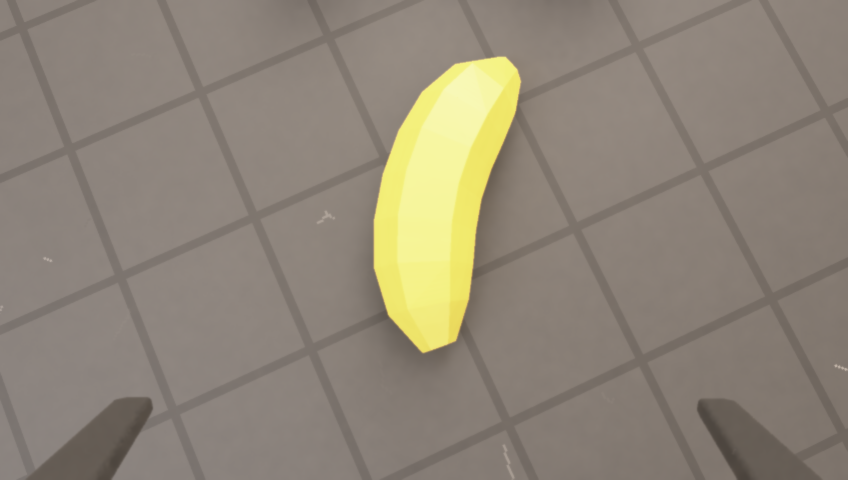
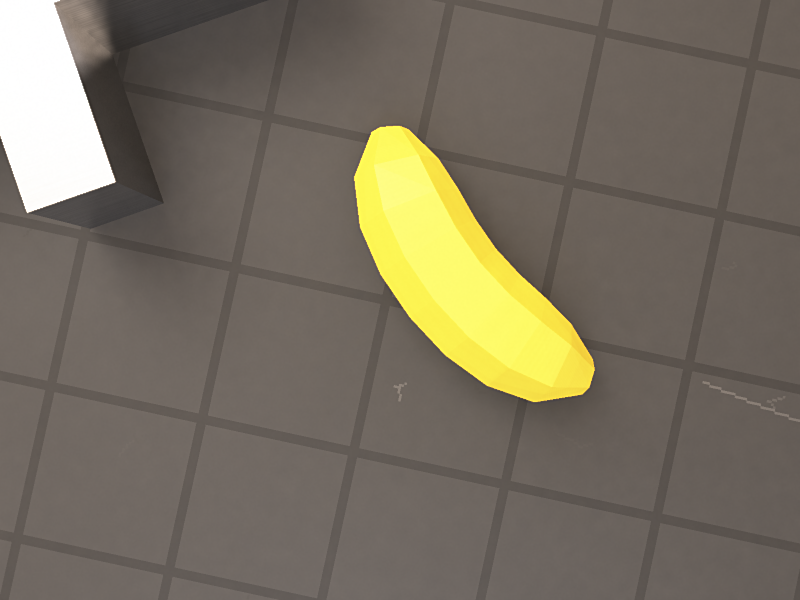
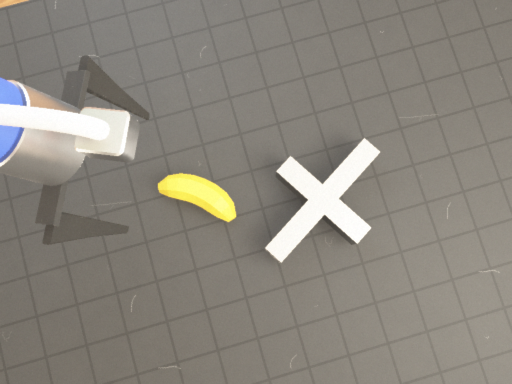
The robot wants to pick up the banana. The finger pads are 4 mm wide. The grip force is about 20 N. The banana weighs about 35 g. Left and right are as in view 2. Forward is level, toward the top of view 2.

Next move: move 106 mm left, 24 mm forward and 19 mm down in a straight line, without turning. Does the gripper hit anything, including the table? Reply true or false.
false
